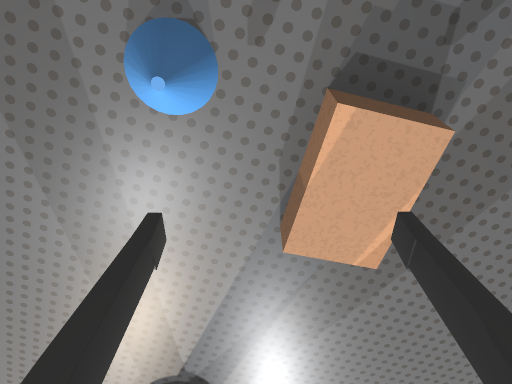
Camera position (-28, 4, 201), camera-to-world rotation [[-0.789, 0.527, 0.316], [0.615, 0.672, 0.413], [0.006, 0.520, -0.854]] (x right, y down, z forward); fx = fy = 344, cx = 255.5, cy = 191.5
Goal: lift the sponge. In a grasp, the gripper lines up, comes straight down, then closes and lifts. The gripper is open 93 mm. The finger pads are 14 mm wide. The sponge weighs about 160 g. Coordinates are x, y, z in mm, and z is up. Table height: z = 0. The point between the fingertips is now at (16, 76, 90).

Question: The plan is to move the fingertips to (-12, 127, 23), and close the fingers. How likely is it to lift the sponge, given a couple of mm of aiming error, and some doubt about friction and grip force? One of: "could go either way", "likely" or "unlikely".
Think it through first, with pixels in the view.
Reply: Open fingertips: (282, 189) and (435, 188)
Their height above the table: 23 mm
Way in: clear.
The fingers overlap it by 6 mm from their tips.
Width at the pads: 71 mm
Once gripped, the pads press on it about 15° from head-on.
Weight: about 160 g
Center of mass: (354, 186), 3 mm horizontally from the middle of where it's gripped
The pads can hold that.
Answer: likely

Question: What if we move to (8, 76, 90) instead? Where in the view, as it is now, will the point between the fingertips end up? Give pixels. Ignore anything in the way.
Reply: (294, 217)

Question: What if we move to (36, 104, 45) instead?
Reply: (274, 227)

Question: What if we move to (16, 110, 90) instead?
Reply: (323, 273)

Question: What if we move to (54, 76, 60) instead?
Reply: (215, 228)

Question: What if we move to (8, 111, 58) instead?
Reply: (326, 224)

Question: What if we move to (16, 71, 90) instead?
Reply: (271, 217)

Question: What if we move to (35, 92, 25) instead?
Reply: (261, 193)
